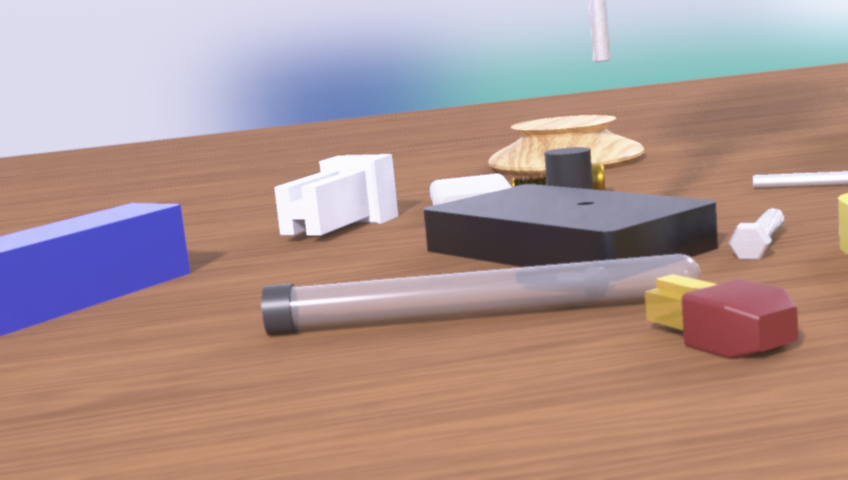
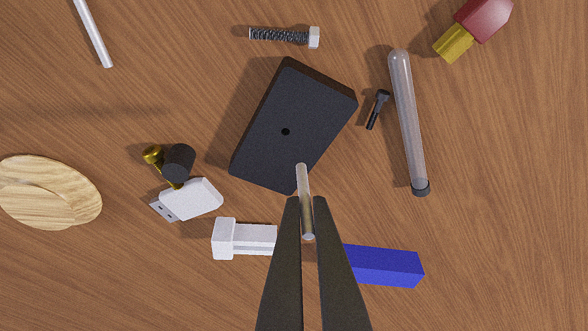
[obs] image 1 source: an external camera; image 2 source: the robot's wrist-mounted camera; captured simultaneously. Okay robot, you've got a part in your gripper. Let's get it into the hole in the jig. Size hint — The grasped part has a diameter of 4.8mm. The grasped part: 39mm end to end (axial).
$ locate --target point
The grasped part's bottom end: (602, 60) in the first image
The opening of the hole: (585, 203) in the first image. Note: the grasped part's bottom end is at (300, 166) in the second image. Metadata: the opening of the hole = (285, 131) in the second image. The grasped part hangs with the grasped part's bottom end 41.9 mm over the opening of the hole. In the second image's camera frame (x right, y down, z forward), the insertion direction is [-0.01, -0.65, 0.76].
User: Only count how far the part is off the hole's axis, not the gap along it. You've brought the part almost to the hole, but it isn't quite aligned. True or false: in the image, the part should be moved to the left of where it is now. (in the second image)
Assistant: True
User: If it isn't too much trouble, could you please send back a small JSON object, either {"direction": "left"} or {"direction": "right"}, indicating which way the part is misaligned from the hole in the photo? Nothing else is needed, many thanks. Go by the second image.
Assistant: {"direction": "right"}
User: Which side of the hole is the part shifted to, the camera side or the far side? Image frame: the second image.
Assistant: The camera side, 9.9 mm.
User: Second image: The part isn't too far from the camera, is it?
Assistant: No, it isn't.
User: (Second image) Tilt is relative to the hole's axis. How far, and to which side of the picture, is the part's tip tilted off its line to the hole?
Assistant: 2.5° to the left
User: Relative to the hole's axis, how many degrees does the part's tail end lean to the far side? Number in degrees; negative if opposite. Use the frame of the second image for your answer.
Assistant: -0.2
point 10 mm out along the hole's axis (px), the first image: (583, 170)
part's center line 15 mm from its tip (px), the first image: (597, 6)
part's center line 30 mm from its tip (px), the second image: (306, 217)
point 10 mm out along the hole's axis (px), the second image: (285, 142)
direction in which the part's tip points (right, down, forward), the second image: [-0.06, -0.64, 0.77]
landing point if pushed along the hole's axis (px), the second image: (298, 116)
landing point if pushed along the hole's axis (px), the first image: (612, 207)
